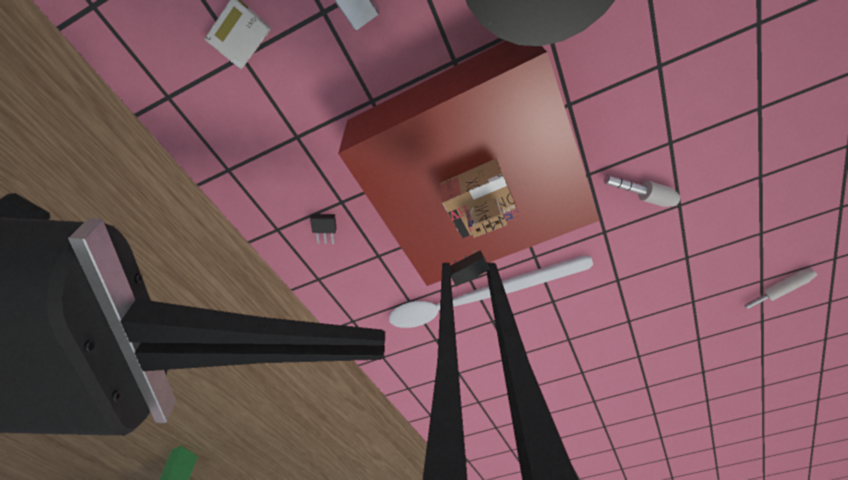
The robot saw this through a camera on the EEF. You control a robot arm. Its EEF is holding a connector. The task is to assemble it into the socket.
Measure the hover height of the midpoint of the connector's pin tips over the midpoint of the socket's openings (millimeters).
16 mm

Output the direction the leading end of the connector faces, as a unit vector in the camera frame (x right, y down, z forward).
[0.01, -0.26, 0.96]

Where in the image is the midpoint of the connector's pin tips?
(465, 256)

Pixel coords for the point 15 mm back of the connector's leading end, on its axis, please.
(468, 266)

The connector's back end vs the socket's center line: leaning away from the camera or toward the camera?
toward

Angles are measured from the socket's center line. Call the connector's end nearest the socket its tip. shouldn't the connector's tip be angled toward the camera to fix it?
yes

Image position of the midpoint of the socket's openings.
(487, 226)

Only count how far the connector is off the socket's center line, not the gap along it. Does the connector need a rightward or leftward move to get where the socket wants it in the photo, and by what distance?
Rightward, 13 mm

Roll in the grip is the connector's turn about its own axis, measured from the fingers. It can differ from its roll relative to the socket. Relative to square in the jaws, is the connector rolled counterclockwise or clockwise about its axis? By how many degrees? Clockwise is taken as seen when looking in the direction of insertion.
counterclockwise, 29°

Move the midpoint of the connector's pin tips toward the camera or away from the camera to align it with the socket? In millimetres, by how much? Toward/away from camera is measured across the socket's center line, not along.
toward, 3 mm

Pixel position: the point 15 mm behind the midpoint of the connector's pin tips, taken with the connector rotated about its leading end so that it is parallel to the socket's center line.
(468, 277)

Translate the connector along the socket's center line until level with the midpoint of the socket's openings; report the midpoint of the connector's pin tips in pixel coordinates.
(462, 236)
